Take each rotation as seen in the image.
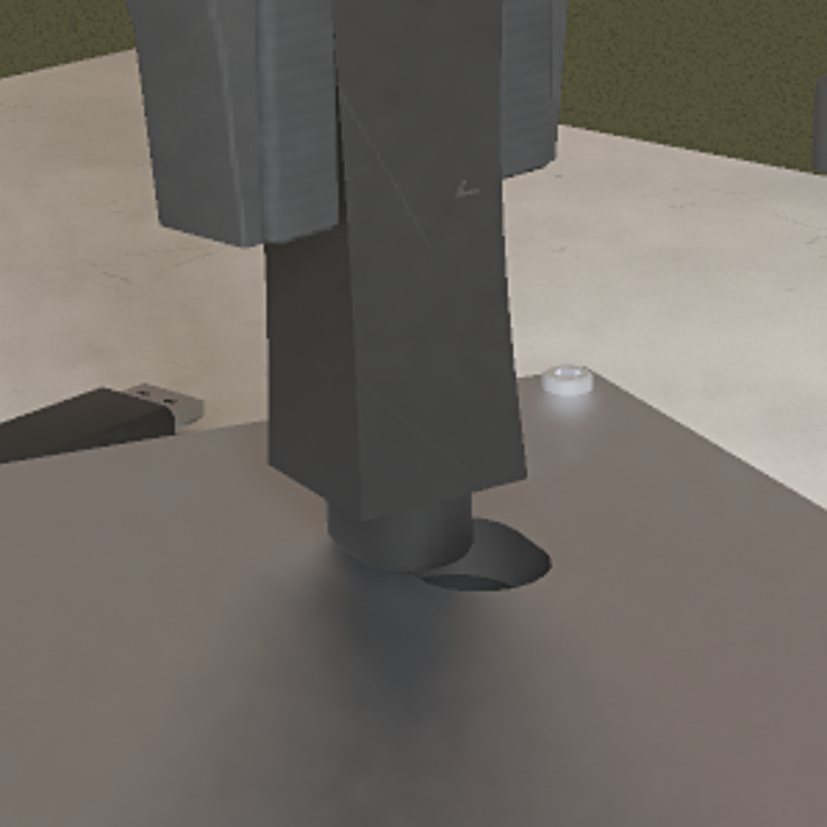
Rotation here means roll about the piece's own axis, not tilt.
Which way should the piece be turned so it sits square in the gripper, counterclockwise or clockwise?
counterclockwise

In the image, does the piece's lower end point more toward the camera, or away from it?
away

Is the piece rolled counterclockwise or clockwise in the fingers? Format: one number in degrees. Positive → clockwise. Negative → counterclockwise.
17
